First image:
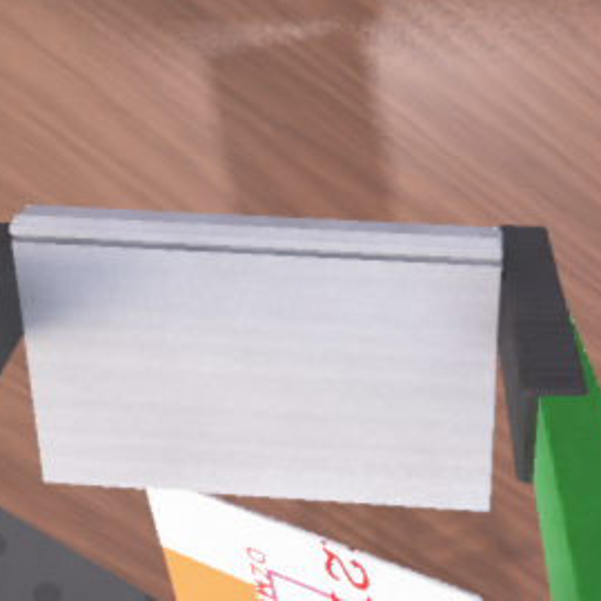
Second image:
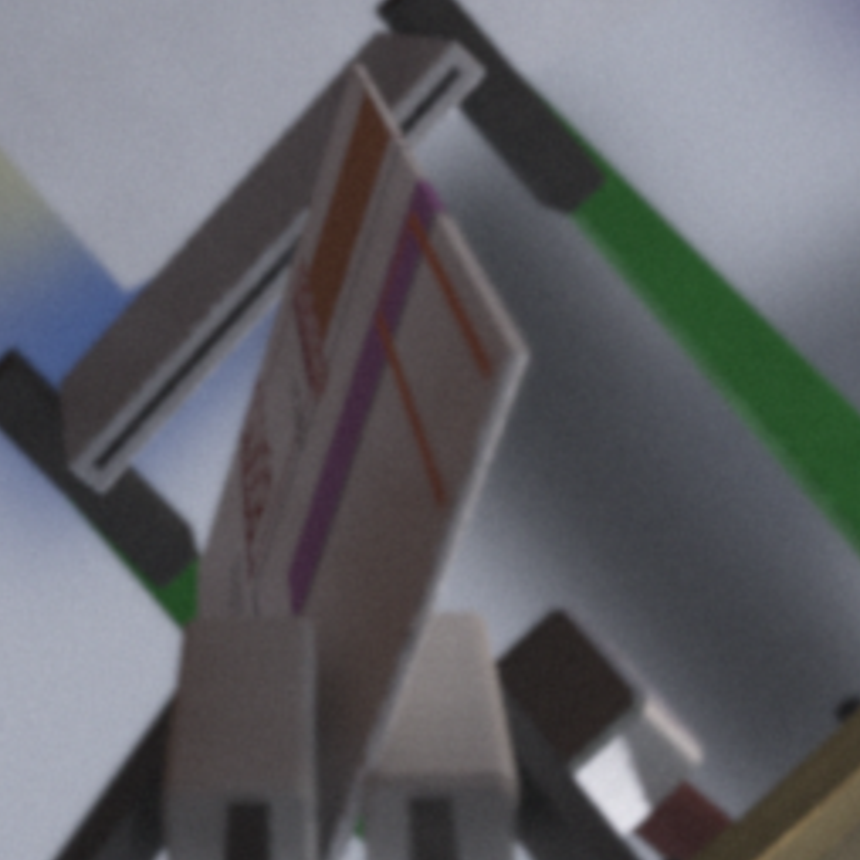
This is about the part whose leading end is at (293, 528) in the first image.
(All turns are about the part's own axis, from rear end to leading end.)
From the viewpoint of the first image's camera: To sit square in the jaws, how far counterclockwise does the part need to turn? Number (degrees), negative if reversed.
-19
